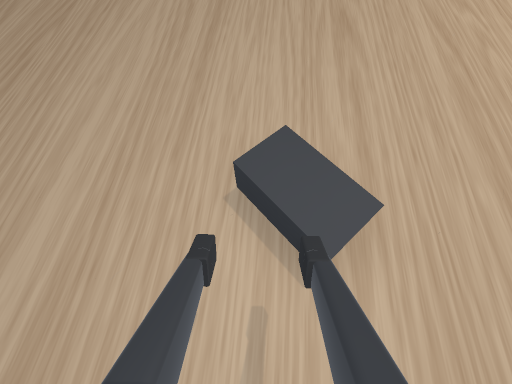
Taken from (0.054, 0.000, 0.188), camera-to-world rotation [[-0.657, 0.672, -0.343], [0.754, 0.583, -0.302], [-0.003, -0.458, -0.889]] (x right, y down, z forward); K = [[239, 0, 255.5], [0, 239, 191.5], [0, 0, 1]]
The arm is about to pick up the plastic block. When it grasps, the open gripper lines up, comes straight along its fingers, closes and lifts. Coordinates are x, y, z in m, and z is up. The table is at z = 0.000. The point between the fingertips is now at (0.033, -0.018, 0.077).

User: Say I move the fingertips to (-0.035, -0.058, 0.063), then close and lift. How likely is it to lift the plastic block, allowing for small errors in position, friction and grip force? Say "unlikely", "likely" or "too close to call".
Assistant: unlikely

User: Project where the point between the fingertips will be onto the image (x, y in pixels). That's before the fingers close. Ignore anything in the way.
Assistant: (279, 136)

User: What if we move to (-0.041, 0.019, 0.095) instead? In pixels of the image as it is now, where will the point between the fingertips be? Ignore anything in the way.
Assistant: (422, 170)

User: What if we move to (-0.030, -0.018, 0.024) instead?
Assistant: (312, 202)

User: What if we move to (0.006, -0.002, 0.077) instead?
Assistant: (317, 227)

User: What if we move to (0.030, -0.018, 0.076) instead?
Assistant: (262, 243)
